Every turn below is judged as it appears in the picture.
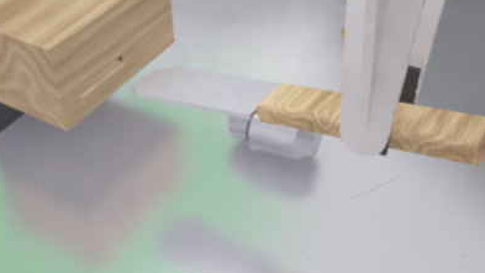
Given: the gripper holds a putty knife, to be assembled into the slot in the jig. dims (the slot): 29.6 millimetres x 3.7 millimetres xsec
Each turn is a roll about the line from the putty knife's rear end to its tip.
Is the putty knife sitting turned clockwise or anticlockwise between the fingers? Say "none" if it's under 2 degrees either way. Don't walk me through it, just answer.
Clockwise
